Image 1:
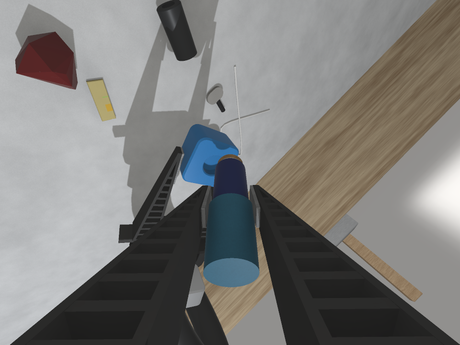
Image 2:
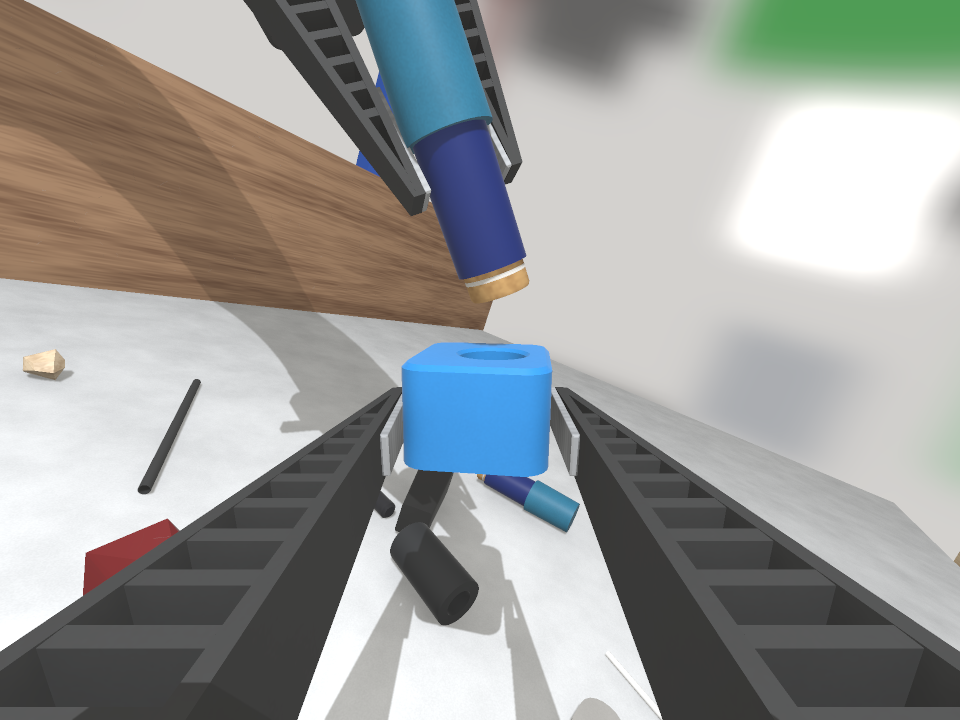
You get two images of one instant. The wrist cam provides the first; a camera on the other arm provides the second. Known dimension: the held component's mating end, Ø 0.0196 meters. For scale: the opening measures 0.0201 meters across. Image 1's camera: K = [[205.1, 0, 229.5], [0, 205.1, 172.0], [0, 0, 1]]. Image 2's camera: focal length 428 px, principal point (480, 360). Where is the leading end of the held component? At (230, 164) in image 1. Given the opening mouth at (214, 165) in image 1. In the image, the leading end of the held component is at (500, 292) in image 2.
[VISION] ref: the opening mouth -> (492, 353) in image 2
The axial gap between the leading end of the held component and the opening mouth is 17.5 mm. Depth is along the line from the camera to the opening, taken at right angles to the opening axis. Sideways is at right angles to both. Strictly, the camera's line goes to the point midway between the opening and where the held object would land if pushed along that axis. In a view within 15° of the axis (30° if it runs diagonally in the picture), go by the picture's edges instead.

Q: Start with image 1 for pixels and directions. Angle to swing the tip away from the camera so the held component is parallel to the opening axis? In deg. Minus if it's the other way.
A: -10
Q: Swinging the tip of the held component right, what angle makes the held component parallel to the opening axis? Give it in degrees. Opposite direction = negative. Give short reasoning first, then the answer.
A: Tip at (230, 164)
50 mm back along its center line: (230, 212)
If it were straight, that would be at (260, 209)
The difference has a component of 27.0 px left
At about 1.71 px/mm, that's 27.0 / 1.71 = 15.8 mm
Its rear end leans asin(15.8 / 50) = 18° that way, so its tip points right
Answer: -18
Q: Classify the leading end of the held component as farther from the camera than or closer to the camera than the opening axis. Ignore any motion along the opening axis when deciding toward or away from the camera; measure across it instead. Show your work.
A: Image 1: tip at (230, 164), opening at (214, 165)
Image 2: tip at (500, 292), opening at (492, 353)
Let g be the gap along the axis, d the offset away from image 1's camera, and s the offset to the right in image 1
s ≈ 11.3 mm
In image 1 it looks 4.9 mm out along the axis: 0.62 g + 0.78 d - 0.04 s = 4.9
In image 2 it looks 19.5 mm out along the axis: 0.99 g - 0.11 d + 0.12 s = 19.5
Solving: g = 17.5 mm, d = -7.1 mm
Answer: closer
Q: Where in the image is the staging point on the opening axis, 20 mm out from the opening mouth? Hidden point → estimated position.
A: (222, 179)
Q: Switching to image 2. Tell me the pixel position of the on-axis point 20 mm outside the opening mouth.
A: (494, 285)
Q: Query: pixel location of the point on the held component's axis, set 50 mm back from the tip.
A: (446, 128)
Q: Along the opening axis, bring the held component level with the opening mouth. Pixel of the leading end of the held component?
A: (499, 346)
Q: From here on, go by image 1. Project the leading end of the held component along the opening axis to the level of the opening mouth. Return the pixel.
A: (222, 153)
